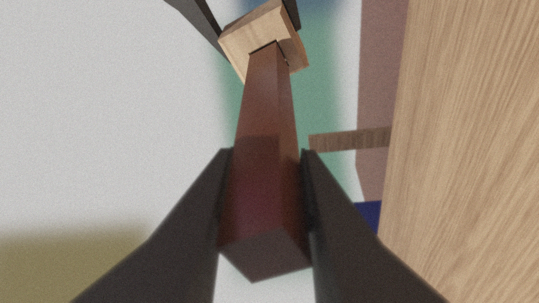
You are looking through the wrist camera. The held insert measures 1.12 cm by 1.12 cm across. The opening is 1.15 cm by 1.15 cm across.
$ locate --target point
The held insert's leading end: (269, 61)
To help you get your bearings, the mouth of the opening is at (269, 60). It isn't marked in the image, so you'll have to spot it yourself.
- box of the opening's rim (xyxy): [249, 39, 289, 78]
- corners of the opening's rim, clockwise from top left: (249, 53), (276, 39), (289, 66), (263, 78)
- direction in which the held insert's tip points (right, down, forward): [0.01, -0.60, 0.80]
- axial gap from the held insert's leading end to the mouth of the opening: 2 mm
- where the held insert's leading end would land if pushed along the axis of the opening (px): (269, 59)
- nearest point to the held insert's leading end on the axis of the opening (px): (269, 61)
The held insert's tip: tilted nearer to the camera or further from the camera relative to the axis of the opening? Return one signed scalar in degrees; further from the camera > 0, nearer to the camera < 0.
0
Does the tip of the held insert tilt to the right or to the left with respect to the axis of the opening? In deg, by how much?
0°
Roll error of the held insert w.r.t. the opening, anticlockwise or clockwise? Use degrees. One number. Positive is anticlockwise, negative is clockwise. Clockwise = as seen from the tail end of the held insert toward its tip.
0
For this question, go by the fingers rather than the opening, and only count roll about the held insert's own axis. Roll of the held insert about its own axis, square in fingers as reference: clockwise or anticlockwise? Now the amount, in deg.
anticlockwise, 29°
